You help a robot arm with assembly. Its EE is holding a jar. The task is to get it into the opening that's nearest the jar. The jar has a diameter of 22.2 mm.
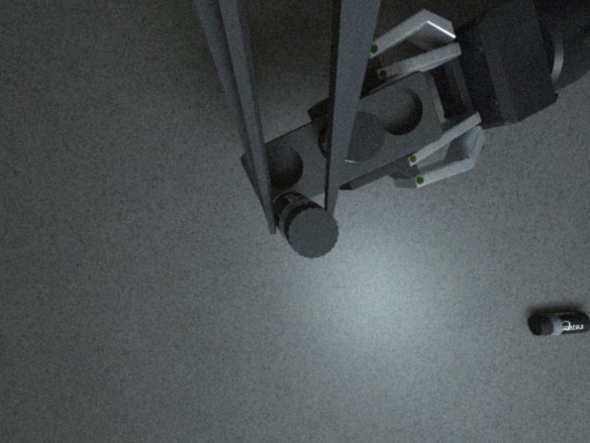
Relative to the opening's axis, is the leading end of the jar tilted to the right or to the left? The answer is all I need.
left
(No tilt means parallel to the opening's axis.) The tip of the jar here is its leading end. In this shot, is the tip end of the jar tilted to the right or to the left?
It's tilted to the left.
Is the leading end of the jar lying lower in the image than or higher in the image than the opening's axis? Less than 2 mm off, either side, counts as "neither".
lower
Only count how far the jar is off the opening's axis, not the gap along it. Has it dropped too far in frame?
Yes
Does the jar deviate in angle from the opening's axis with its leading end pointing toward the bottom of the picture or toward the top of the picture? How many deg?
0 degrees
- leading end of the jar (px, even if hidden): (289, 210)
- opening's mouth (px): (281, 167)
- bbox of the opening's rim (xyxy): [259, 145, 303, 189]
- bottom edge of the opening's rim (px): (281, 189)
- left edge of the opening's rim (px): (259, 167)
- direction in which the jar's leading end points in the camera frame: [-0.15, -0.24, 0.96]
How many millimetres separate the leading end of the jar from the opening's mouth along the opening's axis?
Can't tell exactly from nearly end-on: about 0 to 18 mm. A side view would help.
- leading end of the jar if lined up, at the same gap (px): (281, 169)
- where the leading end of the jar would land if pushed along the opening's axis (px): (288, 206)
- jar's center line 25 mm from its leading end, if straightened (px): (291, 218)
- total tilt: 7 degrees
